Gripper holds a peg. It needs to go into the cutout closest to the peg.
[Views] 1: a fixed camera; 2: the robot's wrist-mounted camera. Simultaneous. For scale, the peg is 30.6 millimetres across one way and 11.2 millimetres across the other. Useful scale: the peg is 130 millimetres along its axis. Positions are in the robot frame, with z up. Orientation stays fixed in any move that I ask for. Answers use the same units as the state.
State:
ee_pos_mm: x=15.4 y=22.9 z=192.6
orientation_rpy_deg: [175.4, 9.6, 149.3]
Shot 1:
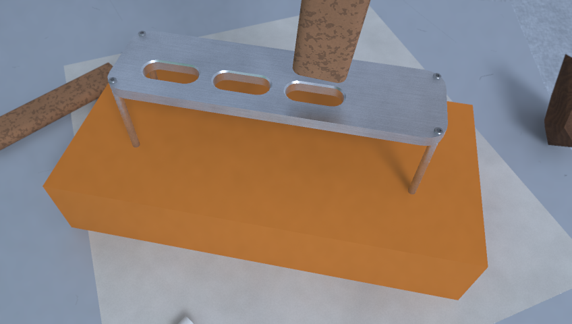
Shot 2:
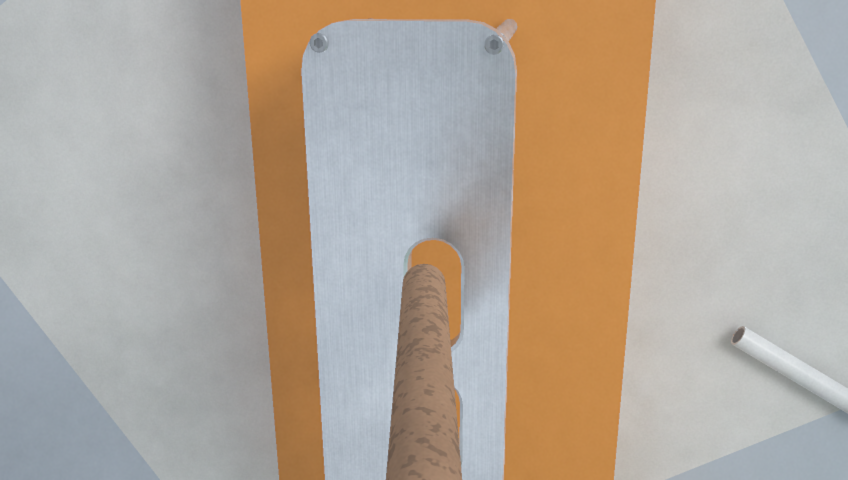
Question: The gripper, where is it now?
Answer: x=15.4 y=22.9 z=192.6
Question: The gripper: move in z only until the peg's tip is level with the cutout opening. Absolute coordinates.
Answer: x=15.4 y=22.9 z=175.6
